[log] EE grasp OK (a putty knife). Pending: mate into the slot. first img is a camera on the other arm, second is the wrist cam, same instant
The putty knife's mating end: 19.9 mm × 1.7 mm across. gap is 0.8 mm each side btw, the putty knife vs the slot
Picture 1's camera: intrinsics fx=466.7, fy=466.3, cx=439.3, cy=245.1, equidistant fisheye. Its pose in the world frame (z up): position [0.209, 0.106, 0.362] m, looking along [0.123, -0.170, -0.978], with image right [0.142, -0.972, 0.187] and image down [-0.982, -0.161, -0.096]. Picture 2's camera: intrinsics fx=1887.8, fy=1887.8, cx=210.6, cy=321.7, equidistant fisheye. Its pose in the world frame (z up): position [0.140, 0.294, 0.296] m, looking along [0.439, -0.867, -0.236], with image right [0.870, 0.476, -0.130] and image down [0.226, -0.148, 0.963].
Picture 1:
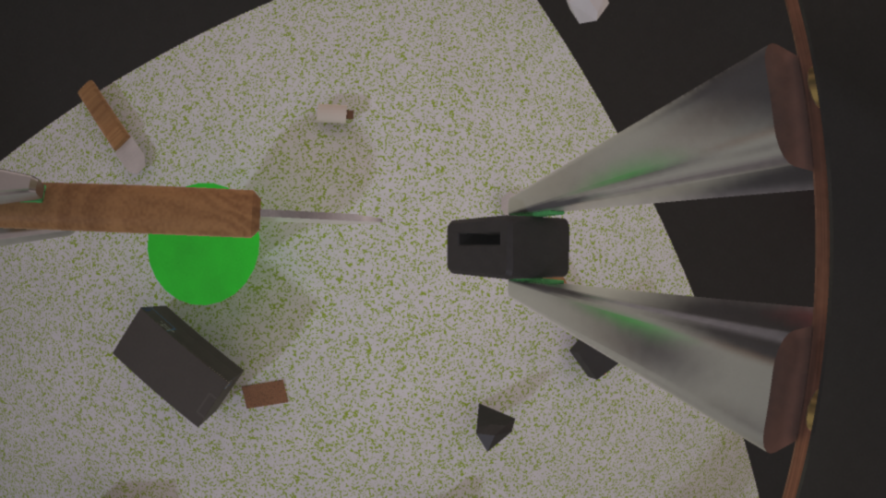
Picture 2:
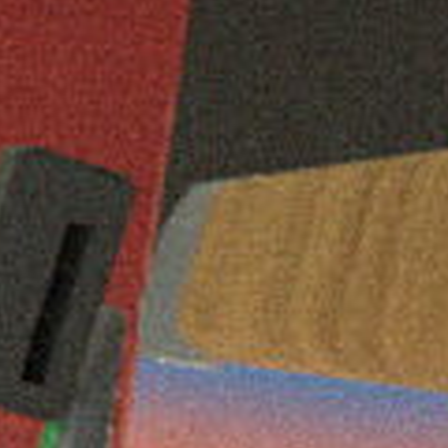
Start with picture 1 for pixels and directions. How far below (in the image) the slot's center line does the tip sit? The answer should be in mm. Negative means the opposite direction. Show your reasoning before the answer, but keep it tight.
Tip at (377, 221), slot at (477, 239)
Gap along the axis ≈ 26.4 mm
Pushed straight in, it lands at (463, 223)
Its miss has a component of 14.7 px toward the top of the picture
Scale that way ≈ 3.53 px/mm
Offset = 14.7 / 3.53 = 4.2 mm
So: -4.2
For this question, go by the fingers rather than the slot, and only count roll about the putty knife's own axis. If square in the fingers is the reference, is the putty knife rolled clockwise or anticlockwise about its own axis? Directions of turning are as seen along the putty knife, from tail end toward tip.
clockwise
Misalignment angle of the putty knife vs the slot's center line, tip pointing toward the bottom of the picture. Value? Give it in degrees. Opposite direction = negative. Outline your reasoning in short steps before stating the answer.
Tip at (377, 221)
50 mm back along its center line: (186, 212)
If it were straight, that would be at (184, 217)
The difference has a component of 5.8 px toward the top of the picture
At about 4.1 px/mm, that's 5.8 / 4.1 = 1.4 mm
Its tail end leans asin(1.4 / 50) = 2° that way, so its tip points toward the bottom of the picture
So: 2
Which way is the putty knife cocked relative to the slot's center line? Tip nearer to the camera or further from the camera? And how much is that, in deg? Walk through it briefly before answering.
If it were straight, the putty knife would be seen about 71° from end-on
It's seen about 75° from end-on
Its tail end leans 75 - 71 = 4° further from the camera, so its tip points nearer to the camera
So: 4° nearer
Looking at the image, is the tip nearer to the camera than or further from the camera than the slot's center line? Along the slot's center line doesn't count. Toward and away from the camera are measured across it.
further
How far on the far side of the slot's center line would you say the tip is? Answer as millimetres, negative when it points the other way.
7.6
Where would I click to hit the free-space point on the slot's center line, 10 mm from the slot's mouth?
(445, 238)
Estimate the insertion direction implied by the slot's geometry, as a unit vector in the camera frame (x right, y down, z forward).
[0.89, 0.01, 0.46]
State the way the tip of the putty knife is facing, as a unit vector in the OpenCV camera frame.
[0.92, 0.04, 0.38]
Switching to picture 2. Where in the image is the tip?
(153, 272)
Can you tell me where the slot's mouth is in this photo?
(56, 304)
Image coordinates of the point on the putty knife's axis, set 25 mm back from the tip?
(221, 272)
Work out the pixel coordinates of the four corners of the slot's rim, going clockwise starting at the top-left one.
(69, 220), (93, 228), (43, 387), (19, 380)
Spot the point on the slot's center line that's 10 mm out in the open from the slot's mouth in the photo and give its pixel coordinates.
(70, 310)
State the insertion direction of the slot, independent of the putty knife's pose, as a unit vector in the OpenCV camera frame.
[-0.26, -0.09, 0.96]
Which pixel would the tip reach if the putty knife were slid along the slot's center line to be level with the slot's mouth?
(106, 259)
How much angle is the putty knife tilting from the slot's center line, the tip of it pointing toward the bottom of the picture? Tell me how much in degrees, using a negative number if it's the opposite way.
4
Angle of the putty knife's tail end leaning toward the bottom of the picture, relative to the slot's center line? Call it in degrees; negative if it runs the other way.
-4
